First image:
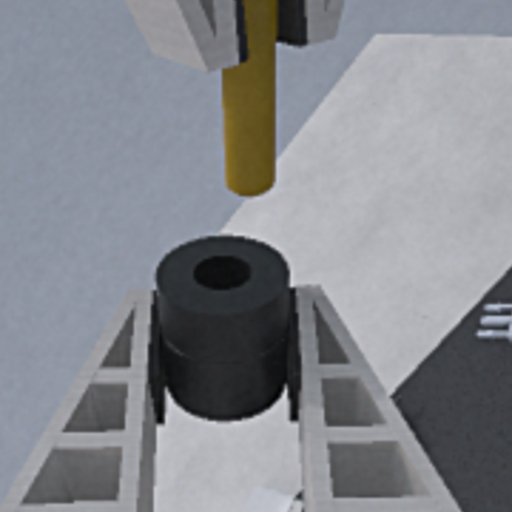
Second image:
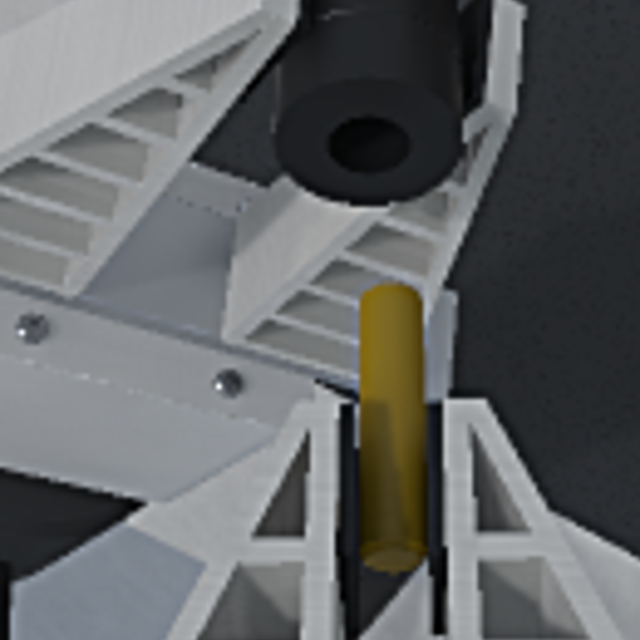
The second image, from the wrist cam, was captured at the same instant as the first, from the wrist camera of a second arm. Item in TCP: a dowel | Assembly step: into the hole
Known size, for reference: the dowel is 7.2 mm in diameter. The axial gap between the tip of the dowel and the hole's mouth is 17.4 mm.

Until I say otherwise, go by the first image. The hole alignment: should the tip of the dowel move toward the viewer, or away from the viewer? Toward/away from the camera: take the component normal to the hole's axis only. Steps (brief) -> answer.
The first image: leading end at [250, 187], hole at [222, 272]
The second image: leading end at [391, 296], hole at [368, 145]
Let g be the gap along the axis, d the offset away from the first image's camera, and s the offset to the right in the first image
s ≈ 4.6 mm
In the first image it looks 12.2 mm out along the axis: 0.81 g + 0.58 d - 0.01 s = 12.2
In the second image it looks 16.5 mm out along the axis: 0.75 g - 0.58 d + 0.31 s = 16.5
Solving: g = 17.5 mm, d = -3.3 mm
Final answer: Away

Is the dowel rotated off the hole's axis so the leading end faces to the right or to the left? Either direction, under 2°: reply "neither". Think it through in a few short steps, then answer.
Leading end at [250, 187]
20 mm back along its center line: [248, 51]
If it were straight, that would be at [248, 51]
The difference has a component of 0.0 px to the right
At about 7.72 px/mm, that's 0.0 / 7.72 = 0.0 mm
Its rear end leans asin(0.0 / 20) = 0° that way
Final answer: neither

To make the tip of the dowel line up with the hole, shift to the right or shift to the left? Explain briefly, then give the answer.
Leading end at [250, 187], hole at [222, 272]
Gap along the axis ≈ 17.4 mm
Pushed straight in, it lands at [251, 283]
Its miss has a component of 28.7 px to the right
Scale that way ≈ 6.21 px/mm
Offset = 28.7 / 6.21 = 4.6 mm
Final answer: Left

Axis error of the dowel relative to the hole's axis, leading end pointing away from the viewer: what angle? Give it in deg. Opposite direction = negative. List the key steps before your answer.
If it were straight, the dowel would be seen about 60° from end-on
It's seen about 60° from end-on
Its rear end leans 60 - 60 = 0°
Final answer: 0
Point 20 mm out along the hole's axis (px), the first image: [217, 161]
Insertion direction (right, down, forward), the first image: [0.03, 0.76, 0.65]
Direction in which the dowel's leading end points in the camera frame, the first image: [0.03, 0.76, 0.65]
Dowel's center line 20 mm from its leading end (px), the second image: [392, 452]
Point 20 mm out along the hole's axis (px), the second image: [369, 288]
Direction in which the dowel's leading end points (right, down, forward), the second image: [-0.01, -0.89, 0.46]
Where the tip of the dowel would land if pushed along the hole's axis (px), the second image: [389, 175]

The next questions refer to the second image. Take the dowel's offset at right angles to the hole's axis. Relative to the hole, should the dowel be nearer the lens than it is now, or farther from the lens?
Nearer
